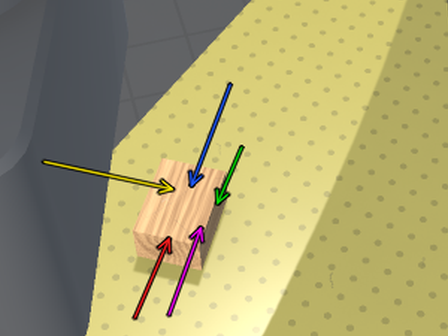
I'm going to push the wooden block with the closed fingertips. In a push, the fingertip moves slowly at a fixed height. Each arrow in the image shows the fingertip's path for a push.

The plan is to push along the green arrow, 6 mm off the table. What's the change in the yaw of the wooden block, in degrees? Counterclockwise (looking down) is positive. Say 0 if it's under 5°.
-24

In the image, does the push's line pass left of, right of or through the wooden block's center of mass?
Right of it

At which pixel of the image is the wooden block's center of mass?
[181, 213]

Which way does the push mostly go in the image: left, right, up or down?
down

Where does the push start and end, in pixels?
From [241, 147] to [217, 202]
